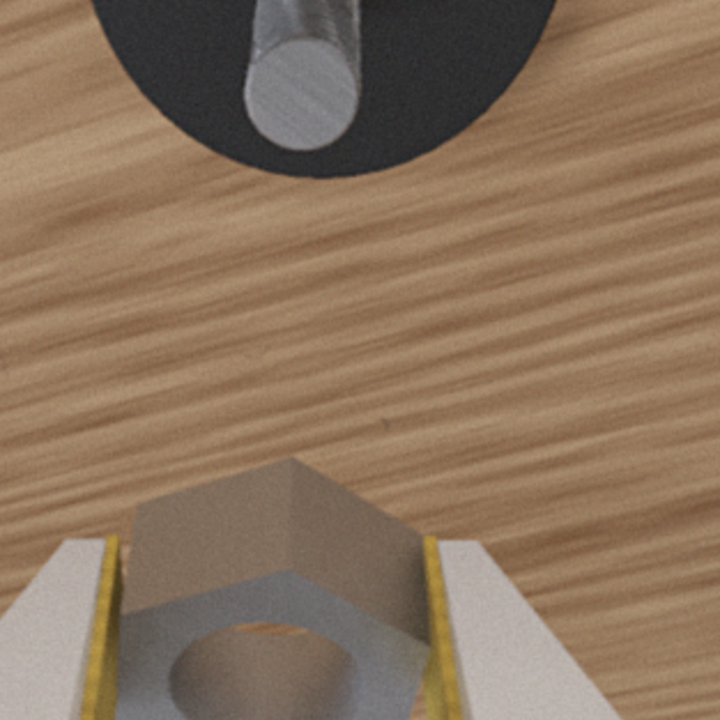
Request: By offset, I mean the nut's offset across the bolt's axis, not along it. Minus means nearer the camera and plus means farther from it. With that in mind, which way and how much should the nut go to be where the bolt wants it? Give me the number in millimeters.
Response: -10 mm
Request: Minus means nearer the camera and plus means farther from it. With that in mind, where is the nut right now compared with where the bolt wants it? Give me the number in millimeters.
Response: +10 mm
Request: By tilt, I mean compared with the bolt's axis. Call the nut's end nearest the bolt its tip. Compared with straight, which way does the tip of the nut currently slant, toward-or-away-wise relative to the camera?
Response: Toward the camera
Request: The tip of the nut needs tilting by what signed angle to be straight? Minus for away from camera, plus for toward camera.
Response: -5.9°
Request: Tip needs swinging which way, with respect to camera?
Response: Away from the camera.
